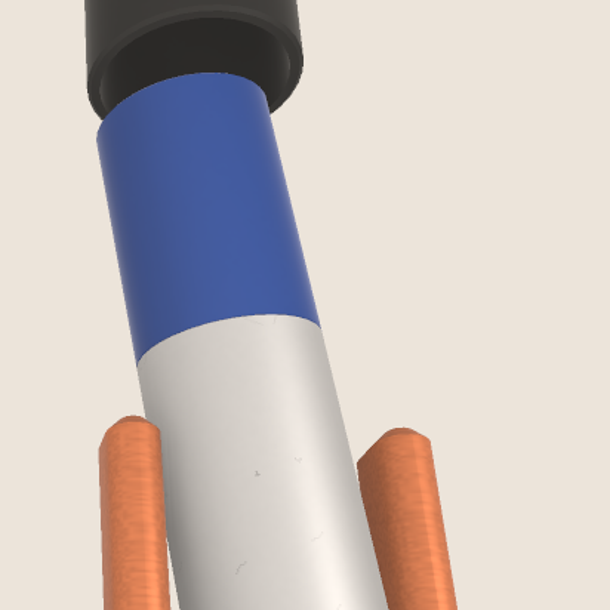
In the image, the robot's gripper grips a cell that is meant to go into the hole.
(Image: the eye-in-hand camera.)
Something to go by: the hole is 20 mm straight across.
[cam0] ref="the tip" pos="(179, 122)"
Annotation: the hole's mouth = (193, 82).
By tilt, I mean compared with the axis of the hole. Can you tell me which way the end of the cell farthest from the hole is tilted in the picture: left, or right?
Right
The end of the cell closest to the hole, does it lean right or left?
It leans left.
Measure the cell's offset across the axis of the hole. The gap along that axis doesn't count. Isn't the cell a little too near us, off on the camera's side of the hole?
No
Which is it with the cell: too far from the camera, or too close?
Too far from the camera, 1.9 mm.
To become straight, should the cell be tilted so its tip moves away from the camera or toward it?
It should be tilted so its tip moves away from the camera.
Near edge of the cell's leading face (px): (176, 73)
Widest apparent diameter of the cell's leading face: 175 px
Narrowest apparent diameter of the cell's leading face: 89 px
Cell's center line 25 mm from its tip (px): (222, 328)
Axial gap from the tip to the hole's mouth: 3.5 mm
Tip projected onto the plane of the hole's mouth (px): (178, 96)
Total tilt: 9 degrees
